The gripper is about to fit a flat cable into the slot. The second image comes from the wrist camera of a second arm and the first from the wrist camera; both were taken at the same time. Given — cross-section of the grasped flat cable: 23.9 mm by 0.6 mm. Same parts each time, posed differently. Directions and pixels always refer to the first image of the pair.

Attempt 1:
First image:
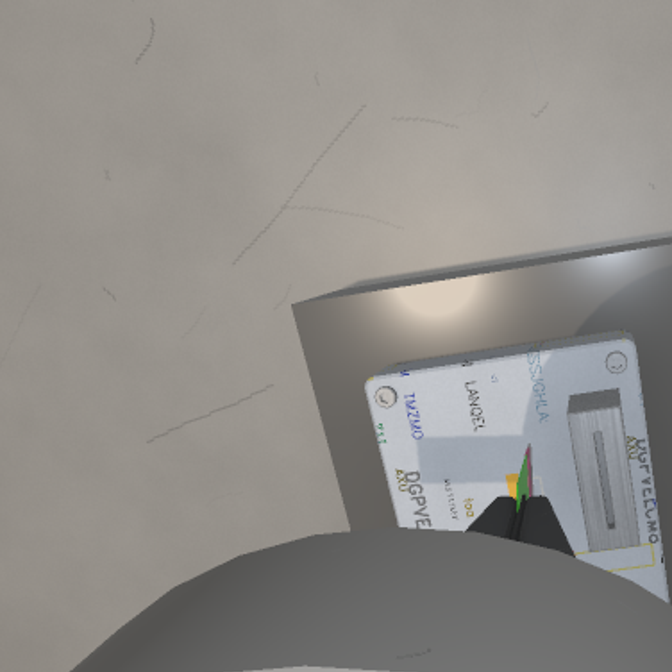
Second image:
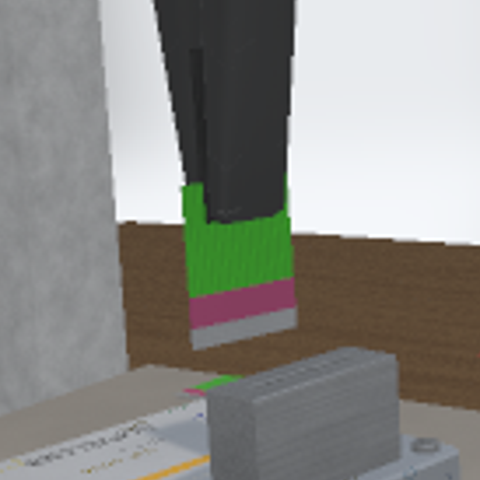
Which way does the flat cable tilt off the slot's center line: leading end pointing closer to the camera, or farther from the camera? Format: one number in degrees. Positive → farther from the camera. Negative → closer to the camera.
0
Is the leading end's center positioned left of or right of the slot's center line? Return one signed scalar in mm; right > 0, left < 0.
-17
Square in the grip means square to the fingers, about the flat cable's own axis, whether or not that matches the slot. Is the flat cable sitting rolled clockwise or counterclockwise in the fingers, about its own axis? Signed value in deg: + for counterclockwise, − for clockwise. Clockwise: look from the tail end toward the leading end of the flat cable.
0

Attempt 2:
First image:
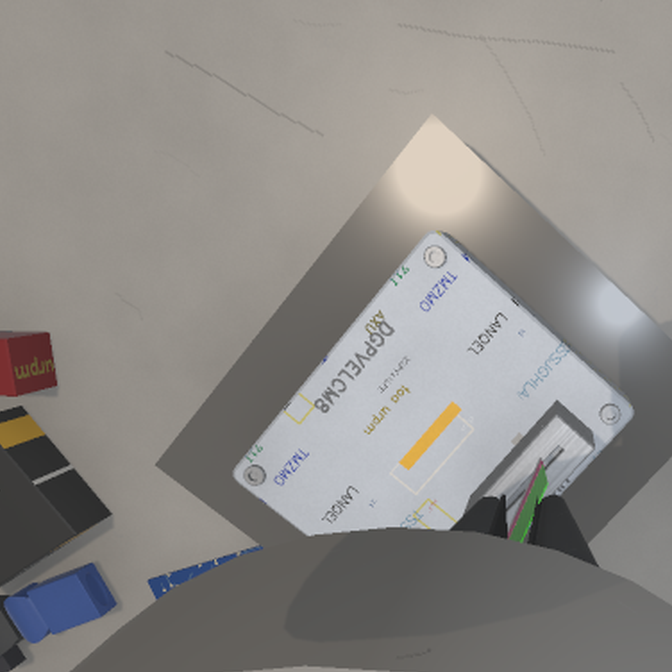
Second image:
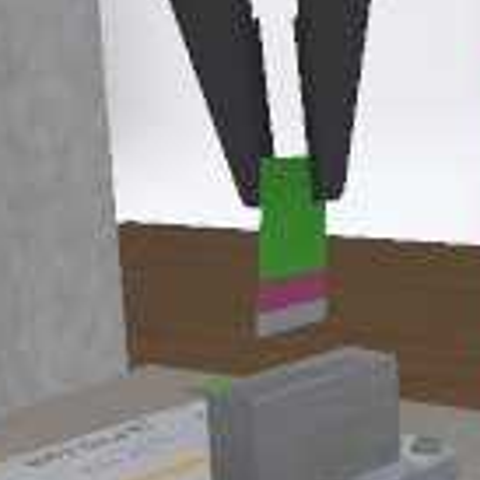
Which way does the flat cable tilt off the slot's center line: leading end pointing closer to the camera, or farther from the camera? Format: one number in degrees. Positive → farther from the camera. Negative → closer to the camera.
+5
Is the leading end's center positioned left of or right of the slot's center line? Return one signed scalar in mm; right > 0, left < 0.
-1
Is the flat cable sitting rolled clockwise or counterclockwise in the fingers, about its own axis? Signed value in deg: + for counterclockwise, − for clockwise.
-26
